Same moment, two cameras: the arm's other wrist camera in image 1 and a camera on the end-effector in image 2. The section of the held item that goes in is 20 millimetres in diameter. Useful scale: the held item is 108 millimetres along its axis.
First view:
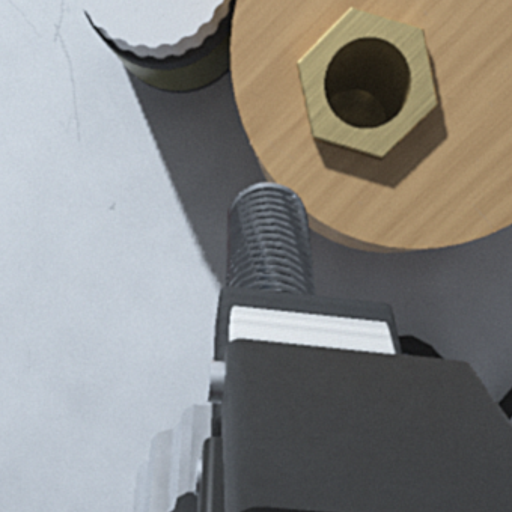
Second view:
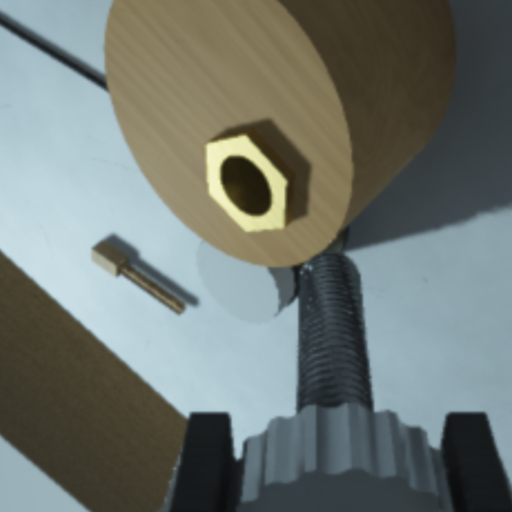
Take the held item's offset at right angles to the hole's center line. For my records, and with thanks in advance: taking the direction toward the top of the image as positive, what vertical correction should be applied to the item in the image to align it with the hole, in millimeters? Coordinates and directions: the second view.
+39 mm

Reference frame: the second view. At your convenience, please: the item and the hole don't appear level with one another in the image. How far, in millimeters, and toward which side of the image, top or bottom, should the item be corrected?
Toward the top, 39 mm

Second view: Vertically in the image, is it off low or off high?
Low

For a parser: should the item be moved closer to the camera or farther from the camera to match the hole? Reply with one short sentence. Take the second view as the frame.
It should be moved farther from the camera.

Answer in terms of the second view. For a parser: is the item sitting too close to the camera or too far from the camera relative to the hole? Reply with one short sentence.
It is too close to the camera.

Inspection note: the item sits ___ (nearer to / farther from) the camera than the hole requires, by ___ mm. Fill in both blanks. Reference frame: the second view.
Nearer to, 9 mm

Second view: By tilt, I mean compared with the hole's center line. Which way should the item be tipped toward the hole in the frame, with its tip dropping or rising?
dropping

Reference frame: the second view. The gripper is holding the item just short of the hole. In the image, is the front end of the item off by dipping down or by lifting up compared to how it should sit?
up

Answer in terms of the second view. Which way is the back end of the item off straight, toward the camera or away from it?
Toward the camera, by 28°.
